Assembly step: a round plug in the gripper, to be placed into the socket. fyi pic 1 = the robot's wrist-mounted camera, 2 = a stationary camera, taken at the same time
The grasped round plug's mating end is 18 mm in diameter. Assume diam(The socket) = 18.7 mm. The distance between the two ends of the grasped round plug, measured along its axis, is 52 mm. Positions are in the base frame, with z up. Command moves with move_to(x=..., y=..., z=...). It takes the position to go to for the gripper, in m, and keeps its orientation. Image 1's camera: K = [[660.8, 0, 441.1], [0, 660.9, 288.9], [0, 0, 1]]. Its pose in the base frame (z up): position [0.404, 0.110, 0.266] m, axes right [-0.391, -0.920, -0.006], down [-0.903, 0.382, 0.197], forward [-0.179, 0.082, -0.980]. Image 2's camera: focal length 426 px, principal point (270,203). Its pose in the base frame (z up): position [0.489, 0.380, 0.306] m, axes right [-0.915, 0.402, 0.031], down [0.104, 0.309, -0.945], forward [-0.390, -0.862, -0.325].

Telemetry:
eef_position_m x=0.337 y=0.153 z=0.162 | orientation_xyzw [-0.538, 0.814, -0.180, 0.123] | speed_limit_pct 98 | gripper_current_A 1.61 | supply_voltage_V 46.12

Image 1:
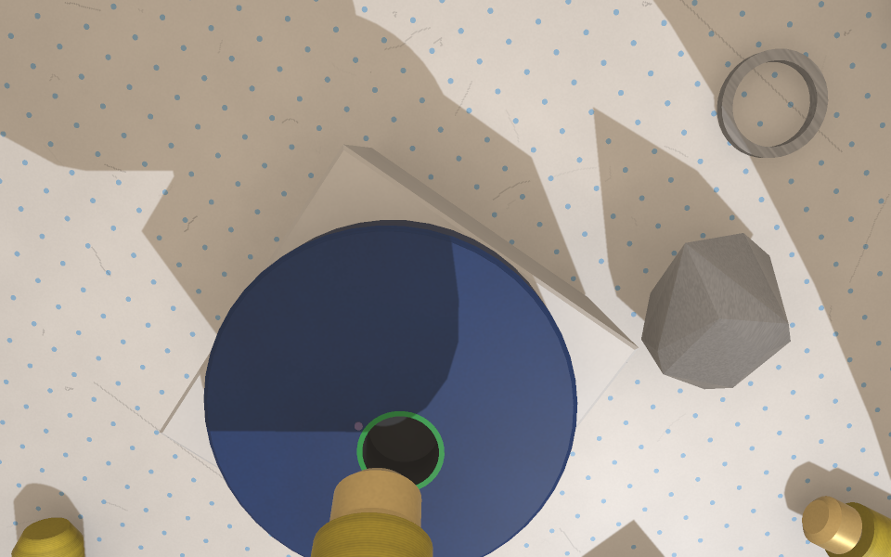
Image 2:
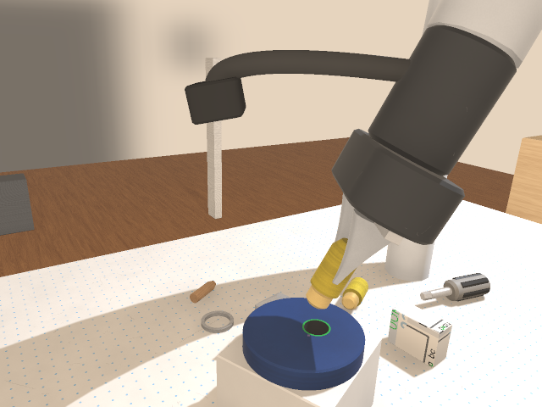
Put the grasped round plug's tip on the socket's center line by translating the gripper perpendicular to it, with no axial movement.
move_to(x=0.333, y=0.151, z=0.162)
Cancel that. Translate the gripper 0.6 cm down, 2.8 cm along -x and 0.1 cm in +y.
move_to(x=0.309, y=0.154, z=0.156)
